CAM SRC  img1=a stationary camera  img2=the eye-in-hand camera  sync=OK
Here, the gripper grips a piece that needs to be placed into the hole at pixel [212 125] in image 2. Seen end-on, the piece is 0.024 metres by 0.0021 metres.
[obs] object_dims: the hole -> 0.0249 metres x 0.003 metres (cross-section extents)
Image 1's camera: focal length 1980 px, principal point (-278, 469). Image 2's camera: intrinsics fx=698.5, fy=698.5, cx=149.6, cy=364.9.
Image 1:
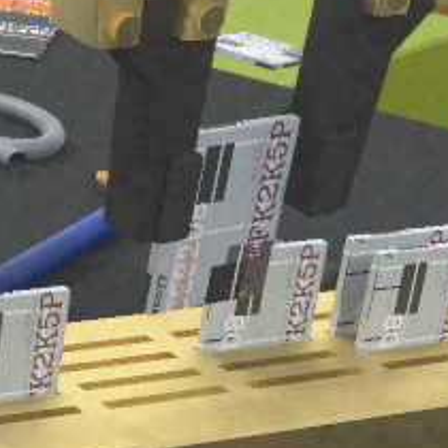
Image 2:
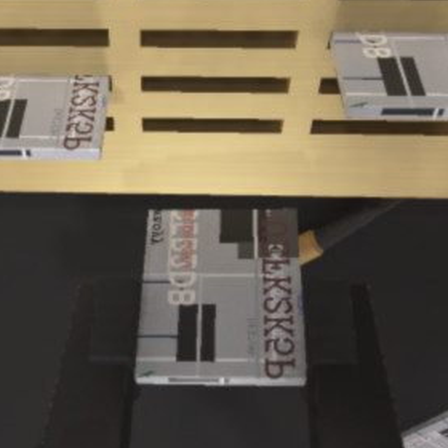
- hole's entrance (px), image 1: (165, 397)
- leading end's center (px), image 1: (201, 302)
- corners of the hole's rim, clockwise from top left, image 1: (99, 402), (220, 385), (230, 392), (109, 409)
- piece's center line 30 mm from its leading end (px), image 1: (235, 136)
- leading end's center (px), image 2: (221, 213)
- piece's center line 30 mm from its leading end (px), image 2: (219, 369)
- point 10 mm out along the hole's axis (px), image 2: (213, 161)
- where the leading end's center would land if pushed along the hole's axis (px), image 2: (219, 142)
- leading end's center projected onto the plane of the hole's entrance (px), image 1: (184, 404)
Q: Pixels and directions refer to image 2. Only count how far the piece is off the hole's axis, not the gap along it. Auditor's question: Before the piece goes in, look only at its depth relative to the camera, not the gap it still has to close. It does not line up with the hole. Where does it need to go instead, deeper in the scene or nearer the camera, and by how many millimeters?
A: Nearer the camera, 3.7 mm
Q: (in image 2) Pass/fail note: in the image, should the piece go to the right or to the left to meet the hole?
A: To the left
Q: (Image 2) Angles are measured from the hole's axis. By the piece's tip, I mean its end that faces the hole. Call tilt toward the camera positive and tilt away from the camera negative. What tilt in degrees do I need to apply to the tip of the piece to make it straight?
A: -5°
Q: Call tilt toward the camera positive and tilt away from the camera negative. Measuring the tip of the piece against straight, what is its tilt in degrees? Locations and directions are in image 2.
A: +5°
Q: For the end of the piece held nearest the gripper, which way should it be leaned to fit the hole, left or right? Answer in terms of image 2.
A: right
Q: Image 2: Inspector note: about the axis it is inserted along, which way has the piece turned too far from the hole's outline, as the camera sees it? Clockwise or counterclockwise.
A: counterclockwise
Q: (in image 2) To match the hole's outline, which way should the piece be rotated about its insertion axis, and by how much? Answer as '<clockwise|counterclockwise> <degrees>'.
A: clockwise 4
